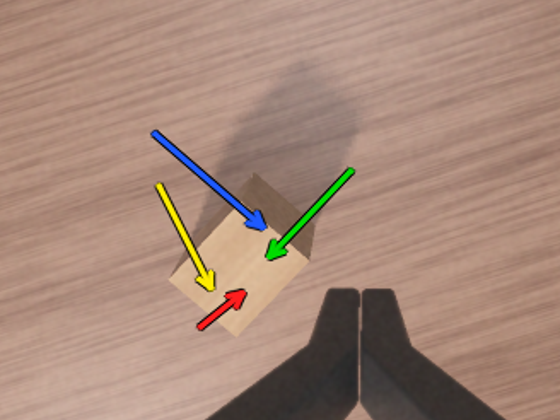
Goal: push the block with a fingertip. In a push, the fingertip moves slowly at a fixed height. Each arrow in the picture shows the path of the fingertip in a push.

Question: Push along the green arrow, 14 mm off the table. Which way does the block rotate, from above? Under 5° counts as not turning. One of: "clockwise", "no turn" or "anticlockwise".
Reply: clockwise
